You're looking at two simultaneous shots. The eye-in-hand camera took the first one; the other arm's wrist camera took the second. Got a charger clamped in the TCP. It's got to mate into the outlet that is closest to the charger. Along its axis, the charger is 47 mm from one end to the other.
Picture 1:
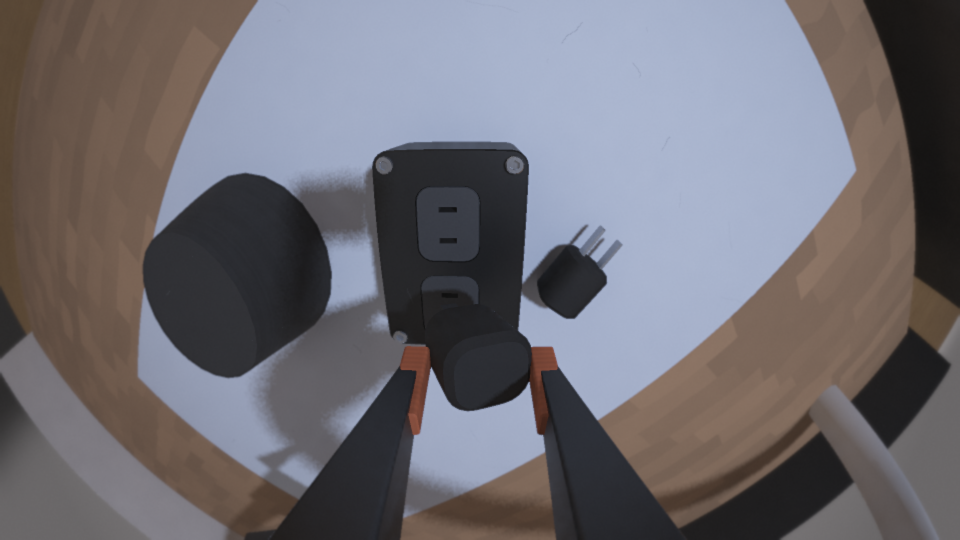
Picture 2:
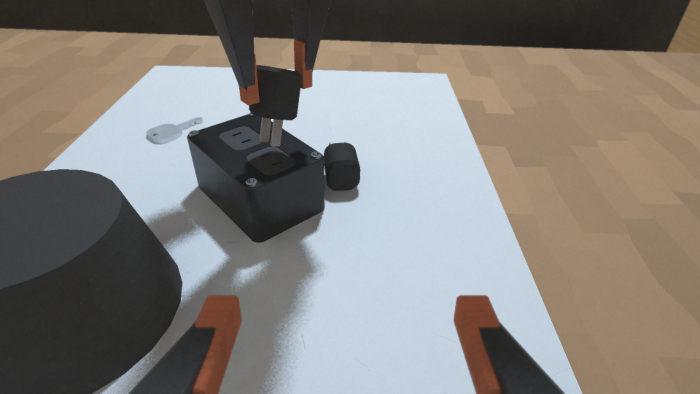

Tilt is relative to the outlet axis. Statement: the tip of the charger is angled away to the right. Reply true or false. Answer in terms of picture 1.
false
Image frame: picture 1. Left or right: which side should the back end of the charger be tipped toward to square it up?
Left
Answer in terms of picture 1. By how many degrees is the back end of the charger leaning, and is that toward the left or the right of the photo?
19°, toward the right.
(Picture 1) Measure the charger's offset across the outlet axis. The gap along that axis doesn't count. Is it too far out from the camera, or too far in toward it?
Too far in toward the camera, 1 mm.
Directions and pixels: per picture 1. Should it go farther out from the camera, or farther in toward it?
Farther out from the camera, 1 mm.
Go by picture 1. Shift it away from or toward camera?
Away
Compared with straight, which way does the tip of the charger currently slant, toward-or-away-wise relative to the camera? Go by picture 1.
Away from the camera
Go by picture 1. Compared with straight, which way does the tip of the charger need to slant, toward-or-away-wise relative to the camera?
Toward the camera
